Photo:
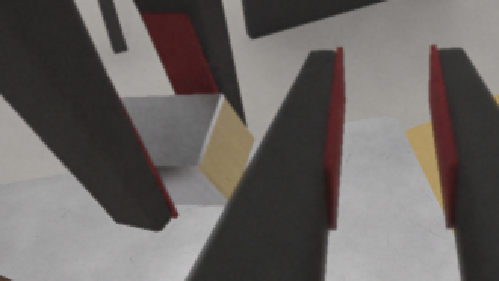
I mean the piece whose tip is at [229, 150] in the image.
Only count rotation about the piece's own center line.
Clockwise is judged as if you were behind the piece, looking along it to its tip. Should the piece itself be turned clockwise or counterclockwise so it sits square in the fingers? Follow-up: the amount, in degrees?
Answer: counterclockwise, 18 degrees
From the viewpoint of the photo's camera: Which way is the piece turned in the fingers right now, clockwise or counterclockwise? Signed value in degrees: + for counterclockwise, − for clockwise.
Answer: 18
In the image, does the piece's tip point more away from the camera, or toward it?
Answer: toward
